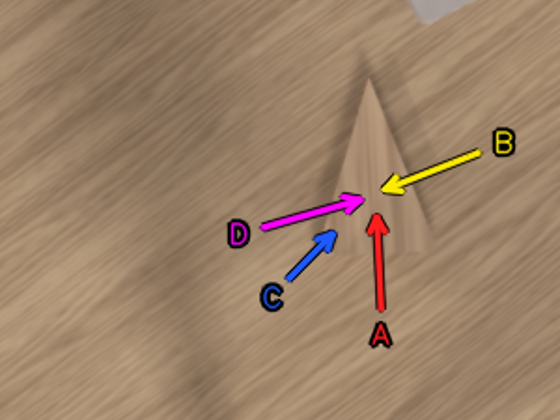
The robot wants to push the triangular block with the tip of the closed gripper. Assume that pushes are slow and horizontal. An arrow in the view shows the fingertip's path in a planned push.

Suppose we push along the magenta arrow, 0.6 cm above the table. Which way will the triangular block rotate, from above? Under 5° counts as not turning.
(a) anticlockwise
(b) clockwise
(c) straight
a
